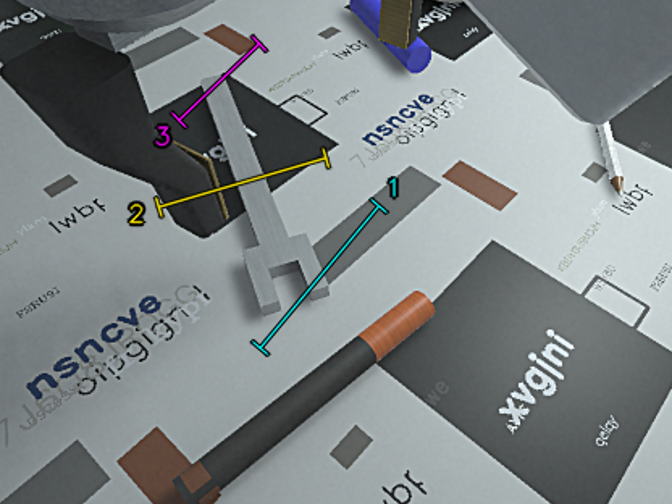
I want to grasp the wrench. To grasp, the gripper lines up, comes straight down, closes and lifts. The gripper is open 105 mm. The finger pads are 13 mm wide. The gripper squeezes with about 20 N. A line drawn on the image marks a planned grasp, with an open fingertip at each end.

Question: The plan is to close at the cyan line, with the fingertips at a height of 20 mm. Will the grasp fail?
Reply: Yes.
